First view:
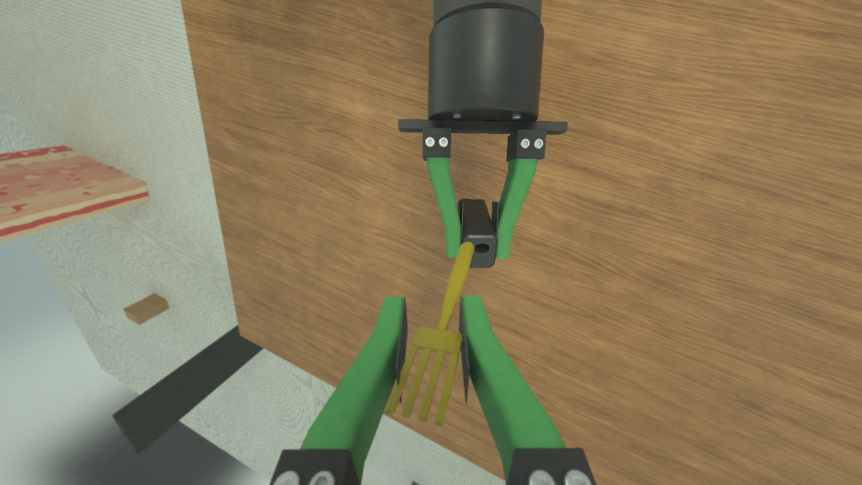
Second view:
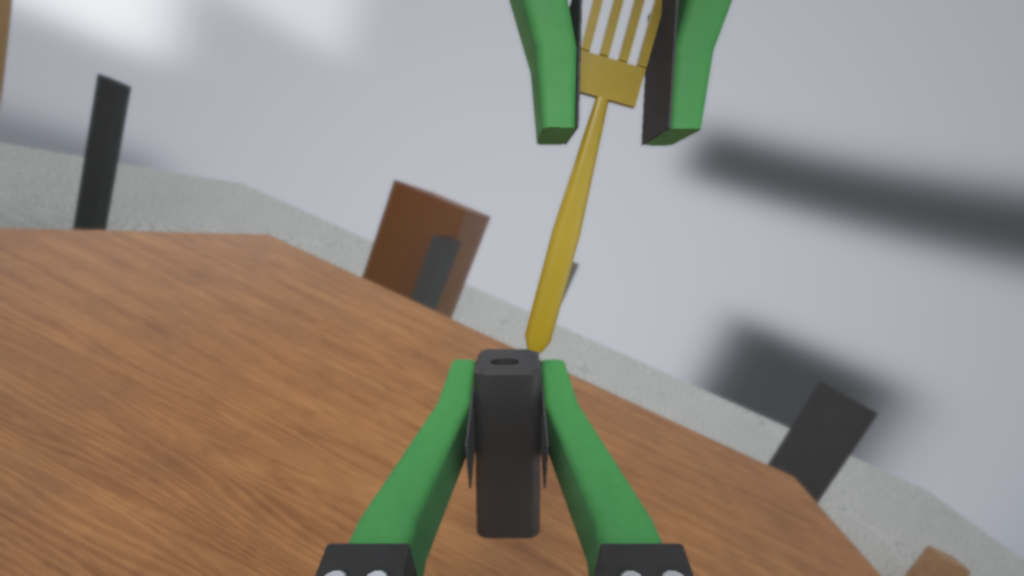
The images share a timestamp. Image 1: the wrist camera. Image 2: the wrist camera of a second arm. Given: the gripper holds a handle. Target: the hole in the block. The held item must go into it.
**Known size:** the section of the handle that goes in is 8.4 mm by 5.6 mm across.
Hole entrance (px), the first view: (481, 248)
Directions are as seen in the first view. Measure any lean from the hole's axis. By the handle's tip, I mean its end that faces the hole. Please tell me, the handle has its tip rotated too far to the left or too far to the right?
Too far to the right.
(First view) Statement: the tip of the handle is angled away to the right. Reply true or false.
true
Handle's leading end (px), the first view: (468, 244)
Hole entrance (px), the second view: (504, 361)
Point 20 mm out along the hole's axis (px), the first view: (486, 266)
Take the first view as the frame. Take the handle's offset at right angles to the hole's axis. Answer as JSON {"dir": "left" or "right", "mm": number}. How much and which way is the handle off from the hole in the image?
{"dir": "left", "mm": 7.5}
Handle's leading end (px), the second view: (534, 349)
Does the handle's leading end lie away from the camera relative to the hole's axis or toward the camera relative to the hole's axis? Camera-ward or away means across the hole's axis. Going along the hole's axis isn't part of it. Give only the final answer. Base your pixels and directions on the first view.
Toward
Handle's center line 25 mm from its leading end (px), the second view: (555, 271)
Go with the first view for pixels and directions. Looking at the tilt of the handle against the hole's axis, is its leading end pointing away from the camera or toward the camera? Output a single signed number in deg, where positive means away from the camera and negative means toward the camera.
5
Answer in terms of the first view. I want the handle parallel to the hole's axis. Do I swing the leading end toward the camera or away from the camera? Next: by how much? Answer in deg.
5 deg toward
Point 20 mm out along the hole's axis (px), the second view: (504, 301)
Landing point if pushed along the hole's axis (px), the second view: (534, 368)
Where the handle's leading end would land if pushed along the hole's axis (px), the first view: (467, 239)
